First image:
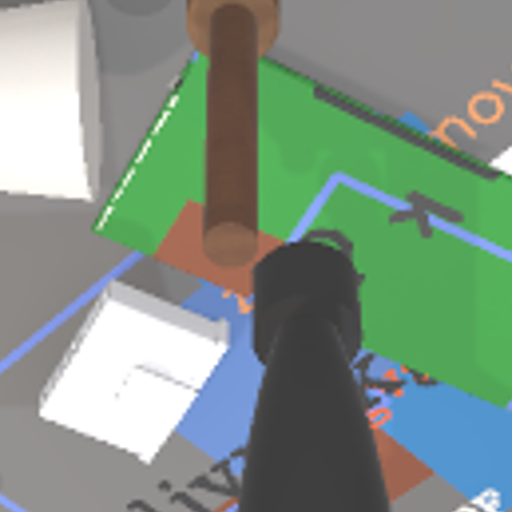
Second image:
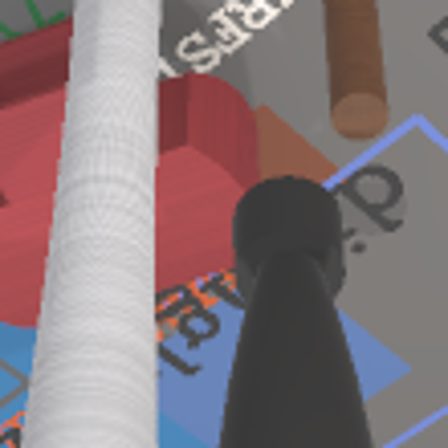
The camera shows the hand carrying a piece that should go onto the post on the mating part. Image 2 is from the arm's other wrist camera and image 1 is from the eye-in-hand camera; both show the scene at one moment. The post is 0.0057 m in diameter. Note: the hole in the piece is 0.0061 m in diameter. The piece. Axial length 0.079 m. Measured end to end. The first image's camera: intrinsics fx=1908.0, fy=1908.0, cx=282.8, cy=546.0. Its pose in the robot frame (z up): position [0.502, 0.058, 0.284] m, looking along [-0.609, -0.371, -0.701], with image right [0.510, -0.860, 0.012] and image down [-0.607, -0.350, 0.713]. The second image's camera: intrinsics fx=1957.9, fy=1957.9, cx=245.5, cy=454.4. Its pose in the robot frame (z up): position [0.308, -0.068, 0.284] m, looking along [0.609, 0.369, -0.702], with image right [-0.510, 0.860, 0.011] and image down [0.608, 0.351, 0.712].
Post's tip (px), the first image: (230, 245)
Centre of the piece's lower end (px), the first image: (304, 282)
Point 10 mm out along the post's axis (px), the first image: (229, 307)
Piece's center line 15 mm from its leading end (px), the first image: (308, 384)
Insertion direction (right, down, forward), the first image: [-0.01, -0.71, 0.70]
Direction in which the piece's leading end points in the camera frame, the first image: [-0.02, -0.72, 0.70]
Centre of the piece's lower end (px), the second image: (287, 217)
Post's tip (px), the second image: (359, 117)
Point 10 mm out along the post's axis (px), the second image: (365, 179)
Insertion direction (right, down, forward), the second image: [-0.01, -0.71, 0.70]
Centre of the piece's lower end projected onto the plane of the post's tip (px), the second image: (284, 148)
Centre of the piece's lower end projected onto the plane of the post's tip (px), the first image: (302, 215)
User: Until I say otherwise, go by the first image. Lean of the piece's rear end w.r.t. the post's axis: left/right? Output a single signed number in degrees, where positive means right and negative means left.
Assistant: 0
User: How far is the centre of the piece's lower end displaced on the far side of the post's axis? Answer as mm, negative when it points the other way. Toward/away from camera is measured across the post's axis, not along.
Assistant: -3.7
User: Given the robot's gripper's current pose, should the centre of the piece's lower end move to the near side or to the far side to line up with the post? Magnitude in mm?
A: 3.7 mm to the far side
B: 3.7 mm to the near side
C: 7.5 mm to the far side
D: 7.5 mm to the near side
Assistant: A
